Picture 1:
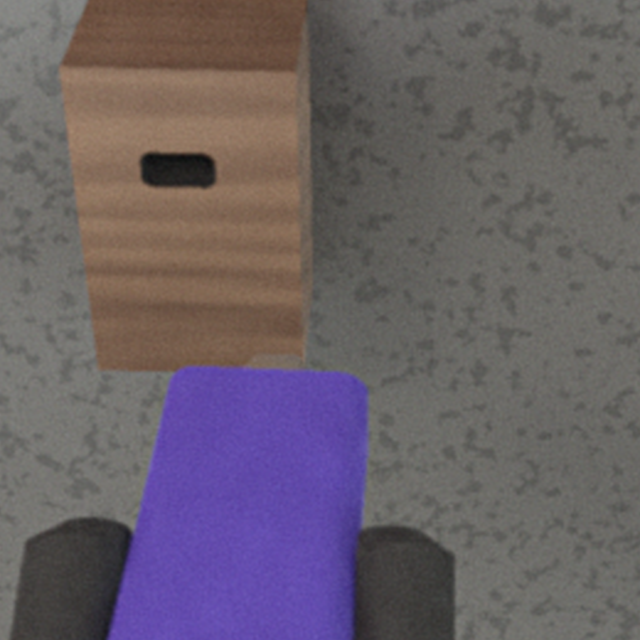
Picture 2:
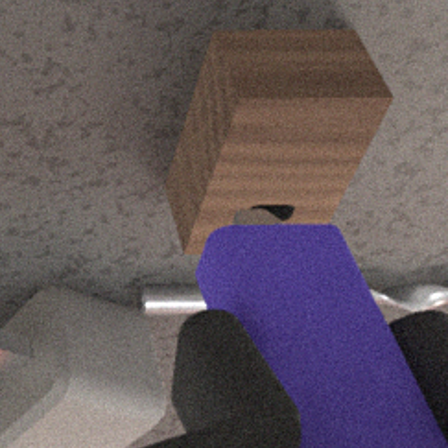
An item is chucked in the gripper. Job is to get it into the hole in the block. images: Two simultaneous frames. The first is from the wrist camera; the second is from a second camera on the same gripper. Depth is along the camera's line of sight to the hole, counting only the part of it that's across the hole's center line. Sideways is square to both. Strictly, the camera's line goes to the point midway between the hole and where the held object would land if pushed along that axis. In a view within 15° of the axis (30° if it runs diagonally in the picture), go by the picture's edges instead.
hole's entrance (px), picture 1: x=178, y=170
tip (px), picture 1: x=278, y=363
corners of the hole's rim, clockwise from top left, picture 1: x=138, y=151, x=215, y=153, x=217, y=189, x=141, y=187
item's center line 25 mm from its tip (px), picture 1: x=243, y=594
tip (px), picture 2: x=249, y=214
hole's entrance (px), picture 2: x=270, y=213
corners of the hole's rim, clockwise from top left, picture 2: x=251, y=204, x=297, y=204, x=289, y=221, x=244, y=221
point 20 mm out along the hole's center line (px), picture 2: x=313, y=326
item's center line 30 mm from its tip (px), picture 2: x=333, y=416
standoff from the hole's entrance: 11.0 mm
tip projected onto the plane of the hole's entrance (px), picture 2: x=228, y=155
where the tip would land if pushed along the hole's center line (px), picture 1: x=288, y=286

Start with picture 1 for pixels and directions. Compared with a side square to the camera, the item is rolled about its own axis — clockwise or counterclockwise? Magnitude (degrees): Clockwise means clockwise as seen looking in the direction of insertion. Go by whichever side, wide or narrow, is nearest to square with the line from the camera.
counterclockwise, 8°

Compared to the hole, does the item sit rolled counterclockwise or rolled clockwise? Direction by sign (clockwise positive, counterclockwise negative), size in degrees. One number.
0

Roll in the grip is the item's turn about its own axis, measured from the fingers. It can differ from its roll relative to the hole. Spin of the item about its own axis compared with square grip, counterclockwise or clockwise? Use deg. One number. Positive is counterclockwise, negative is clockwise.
0

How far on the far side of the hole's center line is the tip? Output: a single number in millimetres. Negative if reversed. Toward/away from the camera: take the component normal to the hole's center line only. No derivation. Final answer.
10.5

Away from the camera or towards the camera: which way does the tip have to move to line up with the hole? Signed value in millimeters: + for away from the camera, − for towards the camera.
-10.5

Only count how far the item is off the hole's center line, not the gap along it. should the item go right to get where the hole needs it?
no
